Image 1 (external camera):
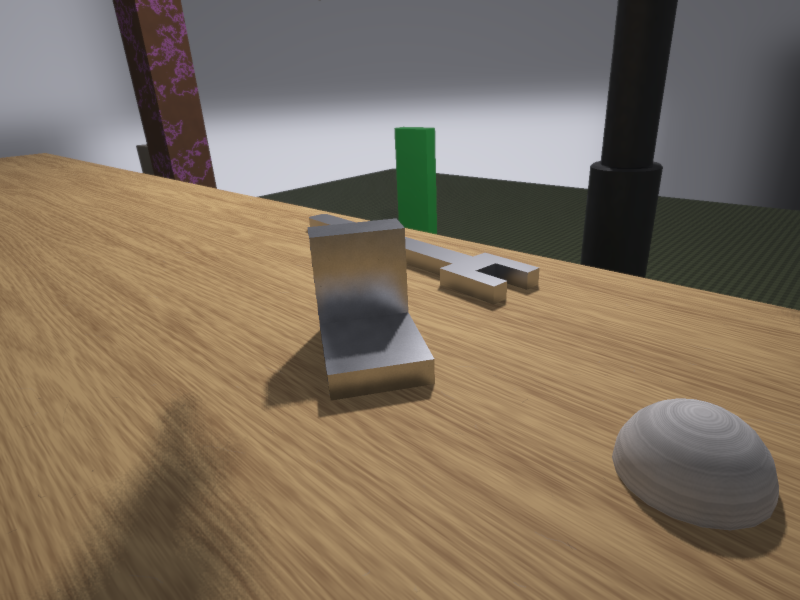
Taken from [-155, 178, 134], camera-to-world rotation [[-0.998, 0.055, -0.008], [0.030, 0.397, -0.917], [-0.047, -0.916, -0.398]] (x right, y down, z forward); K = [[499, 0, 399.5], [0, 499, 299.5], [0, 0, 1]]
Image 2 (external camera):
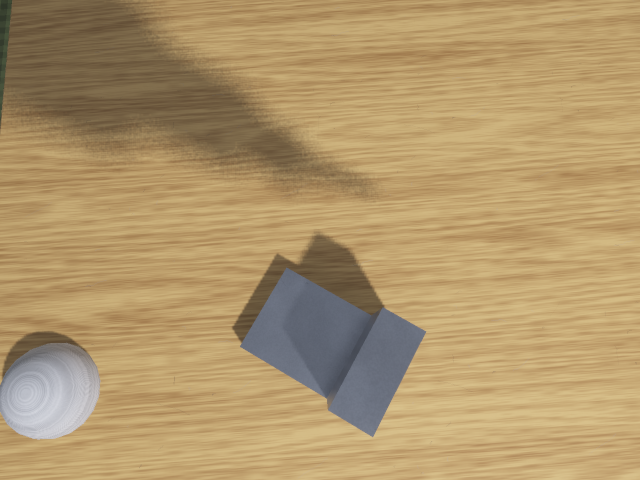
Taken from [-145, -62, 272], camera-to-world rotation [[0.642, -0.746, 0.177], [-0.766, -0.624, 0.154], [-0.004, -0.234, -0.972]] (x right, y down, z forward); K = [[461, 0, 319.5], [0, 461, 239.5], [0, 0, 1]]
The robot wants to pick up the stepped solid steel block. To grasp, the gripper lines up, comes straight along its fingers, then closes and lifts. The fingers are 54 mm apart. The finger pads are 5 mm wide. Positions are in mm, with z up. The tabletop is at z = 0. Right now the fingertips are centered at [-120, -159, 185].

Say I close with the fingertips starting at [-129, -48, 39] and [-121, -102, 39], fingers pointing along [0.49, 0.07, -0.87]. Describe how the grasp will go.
It's held firmly, and lifts cleanly.
